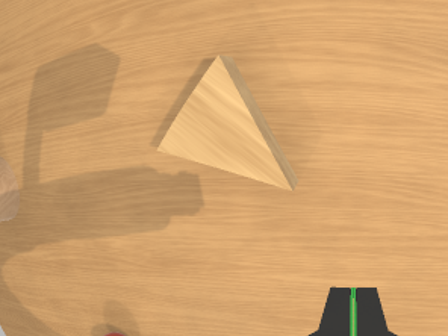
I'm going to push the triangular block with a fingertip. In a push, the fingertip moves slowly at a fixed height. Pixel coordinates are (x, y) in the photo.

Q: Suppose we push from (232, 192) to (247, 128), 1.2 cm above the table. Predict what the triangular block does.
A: It slides, and turns counterclockwise by about 30° (seen from above).
